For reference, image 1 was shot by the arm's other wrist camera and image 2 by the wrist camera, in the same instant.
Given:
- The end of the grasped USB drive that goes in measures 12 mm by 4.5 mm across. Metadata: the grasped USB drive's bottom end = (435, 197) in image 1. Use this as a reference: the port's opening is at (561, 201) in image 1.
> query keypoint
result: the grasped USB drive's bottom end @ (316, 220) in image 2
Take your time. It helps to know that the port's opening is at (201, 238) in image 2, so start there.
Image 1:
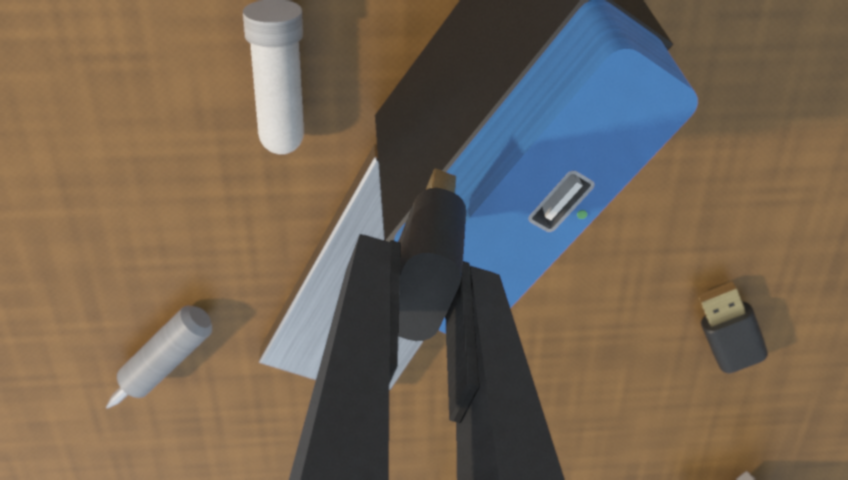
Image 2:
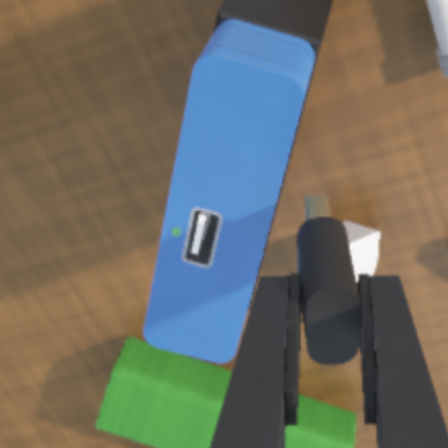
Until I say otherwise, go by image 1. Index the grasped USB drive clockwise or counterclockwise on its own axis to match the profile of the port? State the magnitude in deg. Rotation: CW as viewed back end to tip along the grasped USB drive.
clockwise, 15°

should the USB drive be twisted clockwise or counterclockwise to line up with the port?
clockwise

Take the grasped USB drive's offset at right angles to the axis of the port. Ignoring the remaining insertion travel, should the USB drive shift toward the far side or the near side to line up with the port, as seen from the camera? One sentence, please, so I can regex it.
It should shift toward the far side.

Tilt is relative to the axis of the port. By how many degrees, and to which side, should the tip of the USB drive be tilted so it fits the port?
7° to the left

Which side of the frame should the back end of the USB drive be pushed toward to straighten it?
Right

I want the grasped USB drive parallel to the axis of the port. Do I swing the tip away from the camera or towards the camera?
towards

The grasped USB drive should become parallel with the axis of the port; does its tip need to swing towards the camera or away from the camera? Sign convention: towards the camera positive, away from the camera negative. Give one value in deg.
+8
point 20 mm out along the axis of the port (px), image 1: (583, 265)
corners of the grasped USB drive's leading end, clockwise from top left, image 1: (434, 167), (457, 175), (435, 227), (413, 219)
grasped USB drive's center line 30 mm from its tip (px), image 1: (423, 284)
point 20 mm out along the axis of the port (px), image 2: (180, 292)
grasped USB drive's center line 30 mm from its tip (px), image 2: (331, 312)
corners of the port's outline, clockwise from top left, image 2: (195, 209), (219, 216), (208, 265), (184, 259)
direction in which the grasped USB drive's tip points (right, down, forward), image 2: [-0.11, -0.57, 0.81]
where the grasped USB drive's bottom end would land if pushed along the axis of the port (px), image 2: (316, 218)
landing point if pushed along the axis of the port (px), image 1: (434, 195)
